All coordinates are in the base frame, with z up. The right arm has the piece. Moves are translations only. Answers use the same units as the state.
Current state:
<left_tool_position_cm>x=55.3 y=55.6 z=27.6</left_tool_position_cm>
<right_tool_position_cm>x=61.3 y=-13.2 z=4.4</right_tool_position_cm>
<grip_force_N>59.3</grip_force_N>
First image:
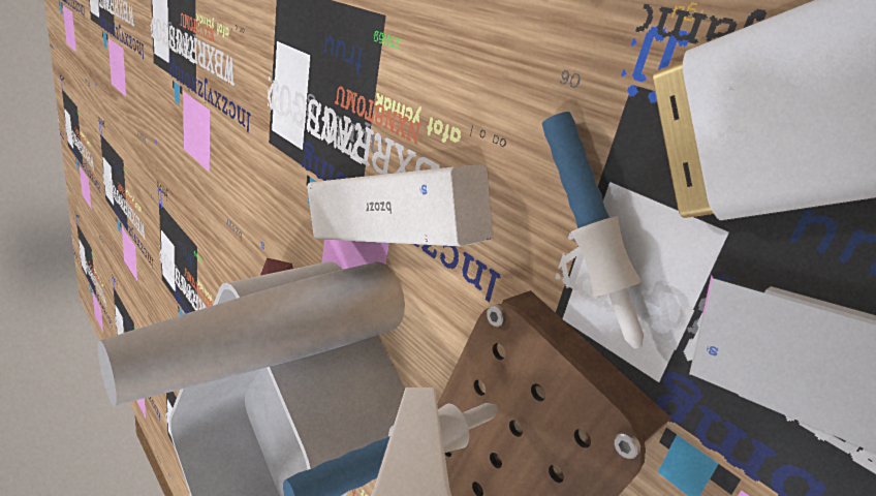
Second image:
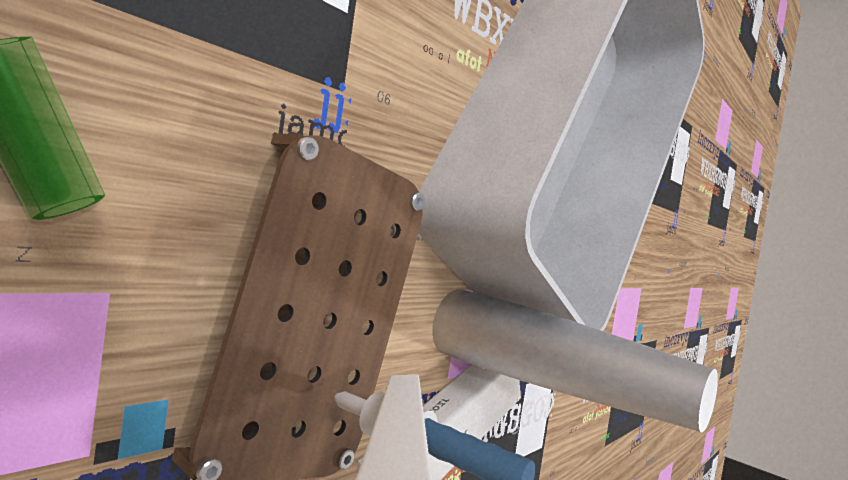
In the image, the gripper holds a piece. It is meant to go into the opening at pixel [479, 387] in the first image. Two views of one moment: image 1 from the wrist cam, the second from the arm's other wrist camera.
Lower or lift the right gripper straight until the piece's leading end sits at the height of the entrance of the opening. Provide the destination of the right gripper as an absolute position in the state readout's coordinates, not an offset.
x=61.3 y=-13.2 z=3.9
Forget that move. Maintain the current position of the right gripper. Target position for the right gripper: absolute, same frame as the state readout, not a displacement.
x=61.3 y=-13.2 z=4.4
